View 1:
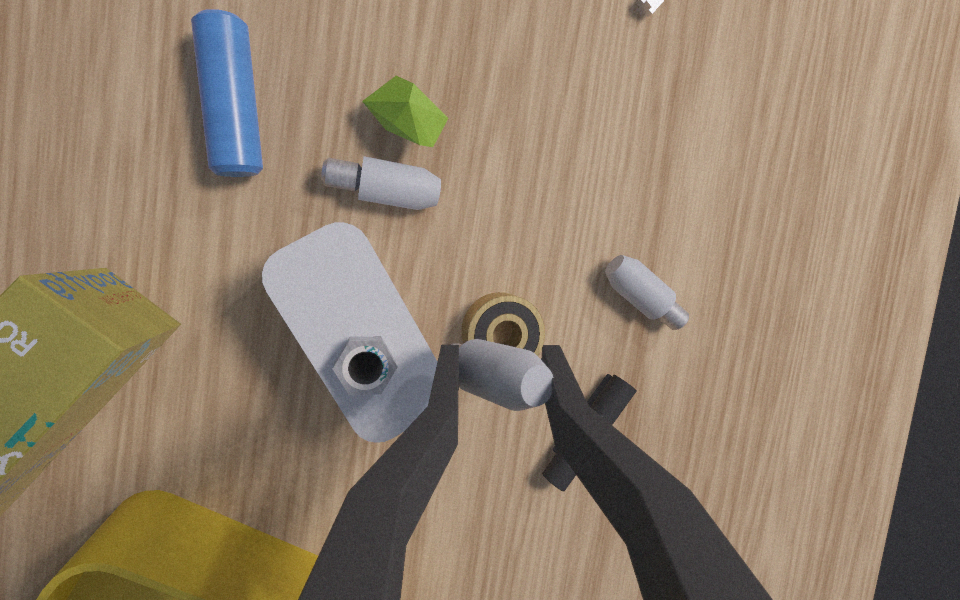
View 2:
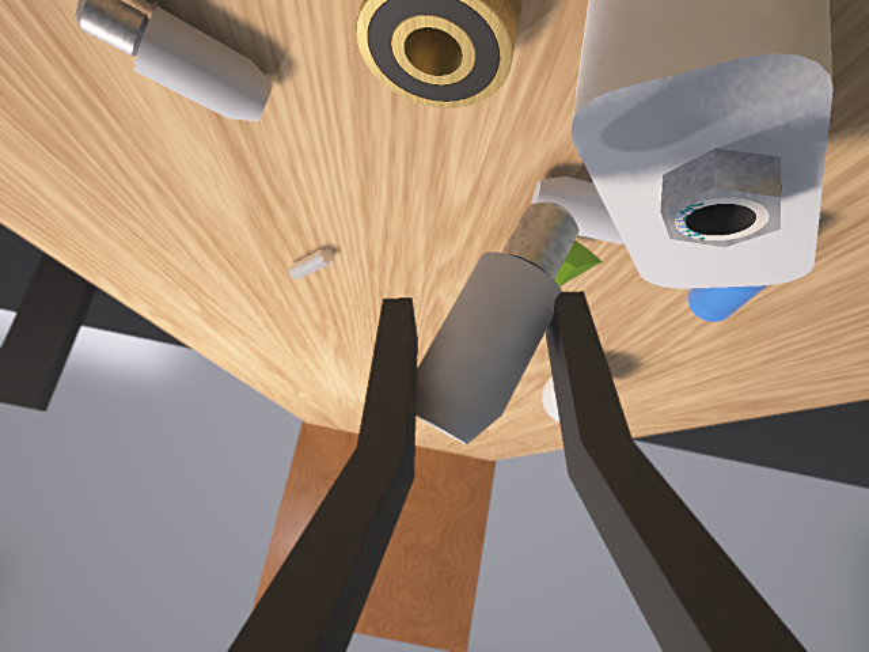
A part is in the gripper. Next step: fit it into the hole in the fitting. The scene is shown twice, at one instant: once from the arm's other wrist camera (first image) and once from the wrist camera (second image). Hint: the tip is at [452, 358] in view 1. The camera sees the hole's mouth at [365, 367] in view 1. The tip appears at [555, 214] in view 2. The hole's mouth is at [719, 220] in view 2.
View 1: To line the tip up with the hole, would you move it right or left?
Left
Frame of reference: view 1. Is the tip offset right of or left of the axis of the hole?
Right
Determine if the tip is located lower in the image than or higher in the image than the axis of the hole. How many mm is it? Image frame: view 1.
Higher, 2.0 mm
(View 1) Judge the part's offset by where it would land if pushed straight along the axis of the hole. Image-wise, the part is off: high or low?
High
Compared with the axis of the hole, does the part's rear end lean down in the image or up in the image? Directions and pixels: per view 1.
Up
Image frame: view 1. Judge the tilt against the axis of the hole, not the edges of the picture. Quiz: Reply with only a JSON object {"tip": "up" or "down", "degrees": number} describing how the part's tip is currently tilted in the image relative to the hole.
{"tip": "down", "degrees": 3}
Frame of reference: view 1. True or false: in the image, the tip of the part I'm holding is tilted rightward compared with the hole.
False
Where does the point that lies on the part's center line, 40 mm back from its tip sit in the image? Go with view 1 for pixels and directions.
[528, 382]
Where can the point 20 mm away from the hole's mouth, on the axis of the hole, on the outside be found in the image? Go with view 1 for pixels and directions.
[366, 385]
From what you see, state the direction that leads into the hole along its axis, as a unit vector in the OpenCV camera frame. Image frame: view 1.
[-0.23, -0.10, 0.97]
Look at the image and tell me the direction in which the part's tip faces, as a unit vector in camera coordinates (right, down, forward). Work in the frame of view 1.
[-0.52, -0.05, 0.85]
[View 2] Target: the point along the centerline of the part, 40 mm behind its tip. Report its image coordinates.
[450, 408]
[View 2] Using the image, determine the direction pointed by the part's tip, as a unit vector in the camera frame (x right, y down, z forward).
[0.49, -0.85, 0.20]
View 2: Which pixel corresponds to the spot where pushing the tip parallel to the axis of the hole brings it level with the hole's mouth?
[556, 204]
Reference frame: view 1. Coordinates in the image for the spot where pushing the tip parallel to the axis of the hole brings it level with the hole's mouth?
[451, 357]
